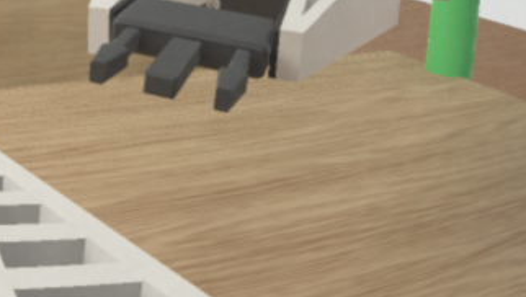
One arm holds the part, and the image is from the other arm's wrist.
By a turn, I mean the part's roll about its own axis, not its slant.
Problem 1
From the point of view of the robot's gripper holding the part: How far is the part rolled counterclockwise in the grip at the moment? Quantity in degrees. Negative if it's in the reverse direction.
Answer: 4

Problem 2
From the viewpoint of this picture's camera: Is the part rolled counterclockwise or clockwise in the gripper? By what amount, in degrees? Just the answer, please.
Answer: Clockwise, 4 degrees

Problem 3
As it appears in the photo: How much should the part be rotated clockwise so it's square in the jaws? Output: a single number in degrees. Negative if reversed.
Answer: -4

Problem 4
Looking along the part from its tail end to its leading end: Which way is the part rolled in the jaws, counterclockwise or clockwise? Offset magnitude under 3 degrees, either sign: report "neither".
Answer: Counterclockwise
